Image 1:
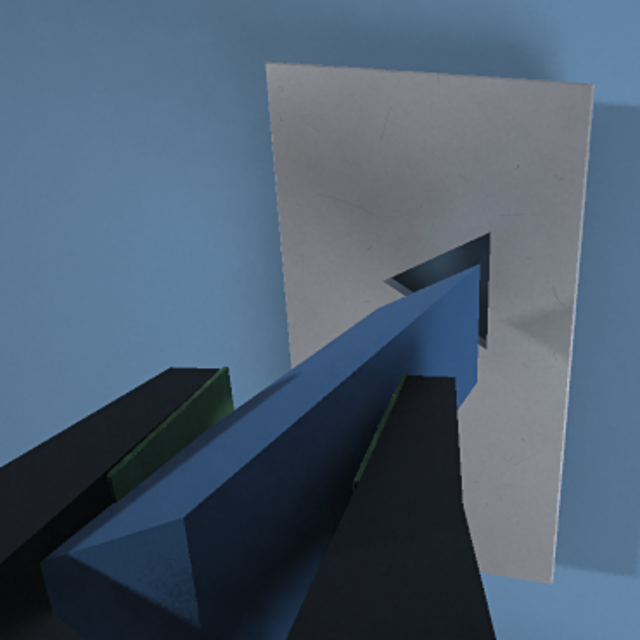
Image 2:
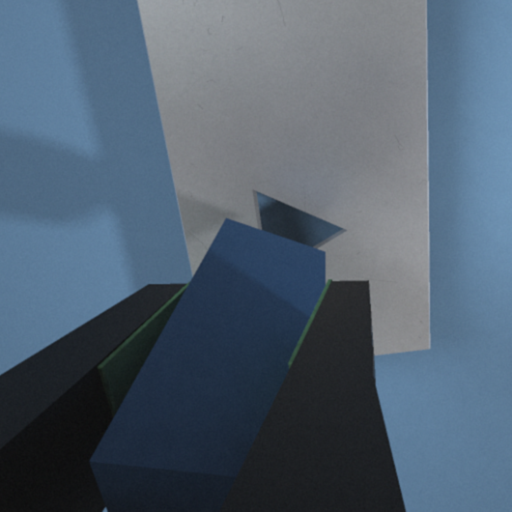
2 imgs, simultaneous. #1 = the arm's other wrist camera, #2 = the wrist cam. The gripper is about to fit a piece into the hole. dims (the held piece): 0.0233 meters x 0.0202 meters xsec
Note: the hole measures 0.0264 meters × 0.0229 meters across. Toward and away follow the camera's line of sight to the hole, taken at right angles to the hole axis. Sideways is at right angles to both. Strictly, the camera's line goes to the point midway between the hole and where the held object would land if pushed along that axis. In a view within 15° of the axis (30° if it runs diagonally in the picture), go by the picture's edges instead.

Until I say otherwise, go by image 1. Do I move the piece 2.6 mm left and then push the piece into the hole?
No. Tilt the piece's tail end 7° right, pivoting on its tip. Then make that move, and slide it straight in.
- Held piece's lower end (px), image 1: (443, 319)
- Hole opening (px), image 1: (452, 288)
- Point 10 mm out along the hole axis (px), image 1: (436, 309)
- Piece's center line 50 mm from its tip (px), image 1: (205, 547)
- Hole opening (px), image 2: (289, 234)
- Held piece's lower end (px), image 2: (265, 259)
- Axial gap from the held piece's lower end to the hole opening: 13.5 mm
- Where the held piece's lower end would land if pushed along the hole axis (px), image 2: (279, 234)
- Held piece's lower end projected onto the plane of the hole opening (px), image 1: (464, 290)
